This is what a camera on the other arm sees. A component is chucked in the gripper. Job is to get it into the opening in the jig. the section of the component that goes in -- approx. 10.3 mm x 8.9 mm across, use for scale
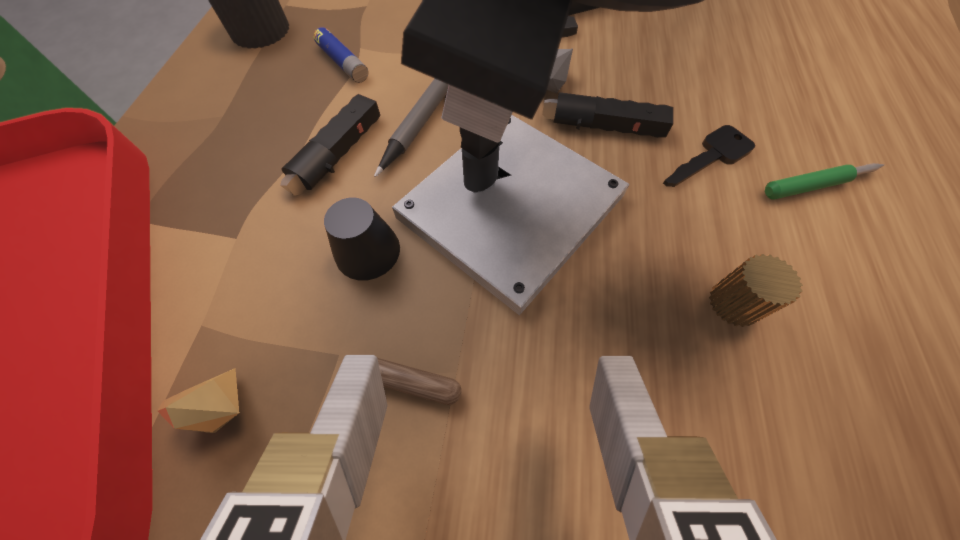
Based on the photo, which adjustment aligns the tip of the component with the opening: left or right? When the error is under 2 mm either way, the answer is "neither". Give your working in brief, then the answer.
Leading end at (481, 187), opening at (496, 173)
Gap along the axis ≈ 1.2 mm
Pushed straight in, it lands at (481, 189)
Its miss has a component of 15.1 px left
Scale that way ≈ 2.23 px/mm
Offset = 15.1 / 2.23 = 6.8 mm
Final answer: right
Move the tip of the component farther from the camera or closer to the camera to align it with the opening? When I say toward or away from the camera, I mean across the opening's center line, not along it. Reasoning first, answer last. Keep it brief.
Leading end at (481, 187), opening at (496, 173)
Gap along the axis ≈ 1.2 mm
Pushed straight in, it lands at (481, 189)
Its miss has a component of 16.4 px closer to the camera
Scale that way ≈ 1.75 px/mm
Offset = 16.4 / 1.75 = 9.4 mm
Final answer: farther
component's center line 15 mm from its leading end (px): (480, 163)
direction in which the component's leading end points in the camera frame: [0.01, 0.47, 0.88]
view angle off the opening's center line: 41°
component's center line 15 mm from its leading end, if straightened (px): (480, 164)
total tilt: 1°
